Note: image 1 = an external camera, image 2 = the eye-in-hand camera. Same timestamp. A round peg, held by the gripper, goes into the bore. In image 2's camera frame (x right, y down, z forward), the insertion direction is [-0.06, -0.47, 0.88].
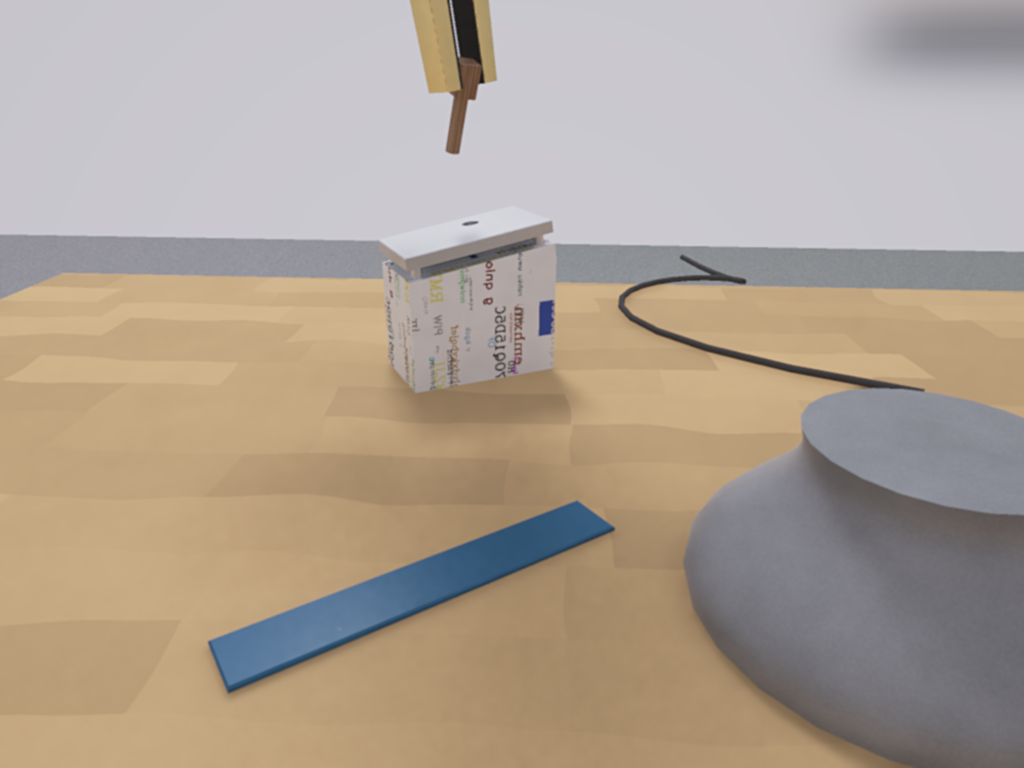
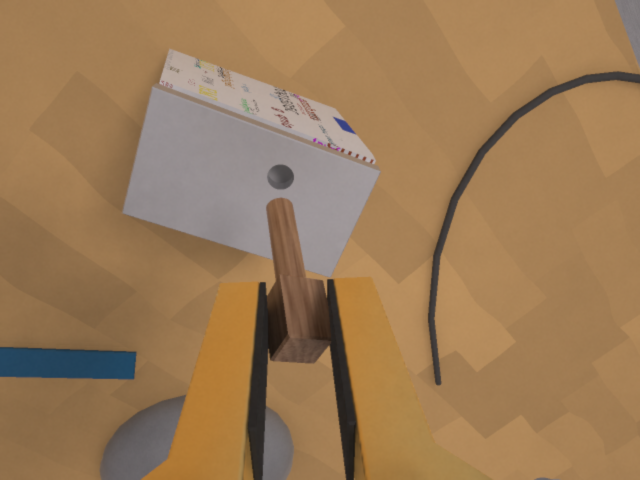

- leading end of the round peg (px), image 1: (452, 151)
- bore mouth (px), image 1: (470, 223)
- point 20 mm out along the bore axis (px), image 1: (463, 182)
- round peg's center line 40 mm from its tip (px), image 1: (466, 63)
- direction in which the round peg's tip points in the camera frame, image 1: [-0.21, 0.78, 0.59]
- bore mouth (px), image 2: (280, 177)
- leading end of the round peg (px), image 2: (279, 207)
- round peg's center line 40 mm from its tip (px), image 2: (301, 346)
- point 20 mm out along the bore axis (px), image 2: (280, 202)
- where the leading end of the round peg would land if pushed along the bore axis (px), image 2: (280, 163)
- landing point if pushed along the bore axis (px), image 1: (464, 222)
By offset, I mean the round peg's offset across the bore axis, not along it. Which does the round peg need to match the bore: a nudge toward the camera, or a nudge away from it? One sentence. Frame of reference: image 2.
It needs a nudge away from the camera.
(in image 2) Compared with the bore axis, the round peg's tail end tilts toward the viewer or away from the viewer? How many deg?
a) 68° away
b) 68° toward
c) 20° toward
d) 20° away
d
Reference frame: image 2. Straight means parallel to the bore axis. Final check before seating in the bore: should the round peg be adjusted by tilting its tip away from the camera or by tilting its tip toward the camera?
It should be adjusted by tilting its tip 20° away from the camera.
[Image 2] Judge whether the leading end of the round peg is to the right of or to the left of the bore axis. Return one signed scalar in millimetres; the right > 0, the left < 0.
0
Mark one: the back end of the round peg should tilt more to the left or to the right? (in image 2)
left
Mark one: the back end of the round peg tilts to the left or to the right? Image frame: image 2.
right
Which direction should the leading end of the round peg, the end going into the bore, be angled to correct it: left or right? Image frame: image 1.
right
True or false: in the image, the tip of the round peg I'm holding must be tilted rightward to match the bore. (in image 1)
True
